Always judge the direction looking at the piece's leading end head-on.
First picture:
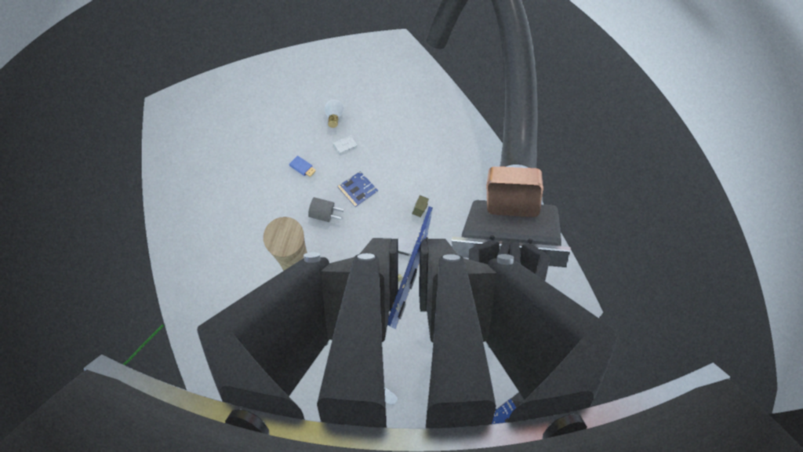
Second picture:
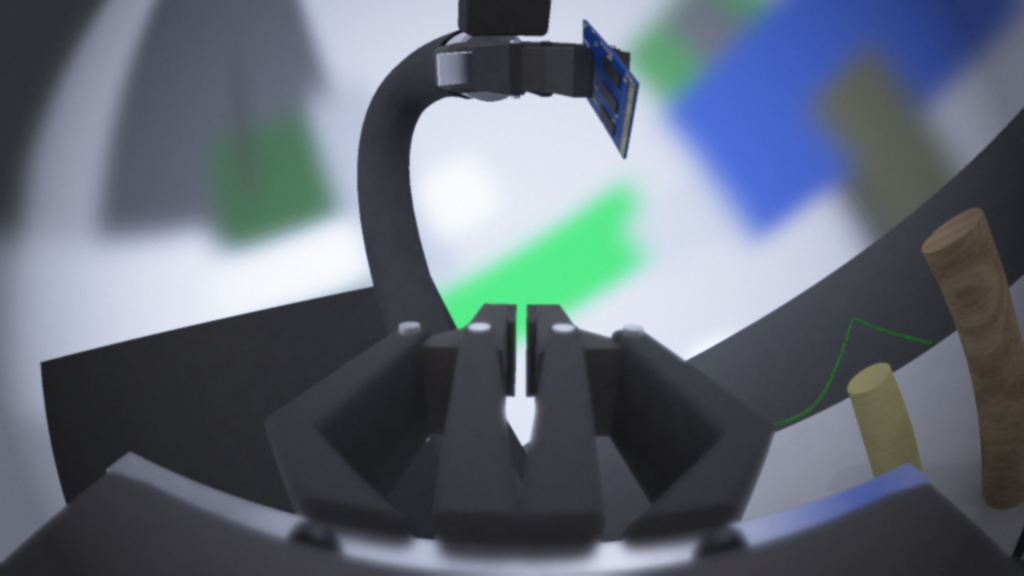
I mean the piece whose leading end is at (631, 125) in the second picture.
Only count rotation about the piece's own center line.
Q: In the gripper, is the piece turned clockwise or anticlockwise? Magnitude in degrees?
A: 19° anticlockwise
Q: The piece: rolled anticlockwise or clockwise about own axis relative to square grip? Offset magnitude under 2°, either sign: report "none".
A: anticlockwise
